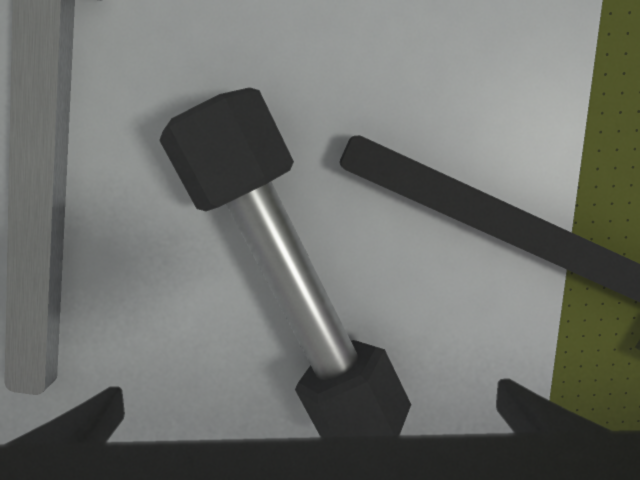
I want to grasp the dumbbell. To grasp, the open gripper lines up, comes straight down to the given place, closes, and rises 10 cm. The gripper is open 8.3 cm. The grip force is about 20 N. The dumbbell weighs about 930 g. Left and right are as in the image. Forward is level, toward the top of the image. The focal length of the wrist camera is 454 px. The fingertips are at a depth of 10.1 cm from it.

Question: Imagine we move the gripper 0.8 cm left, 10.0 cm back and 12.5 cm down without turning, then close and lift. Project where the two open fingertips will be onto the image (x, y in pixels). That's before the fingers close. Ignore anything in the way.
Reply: [217, 439] and [372, 435]

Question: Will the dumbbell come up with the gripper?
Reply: No.

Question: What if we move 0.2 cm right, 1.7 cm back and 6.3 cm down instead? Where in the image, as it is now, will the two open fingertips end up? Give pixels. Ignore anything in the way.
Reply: [201, 347] and [427, 343]
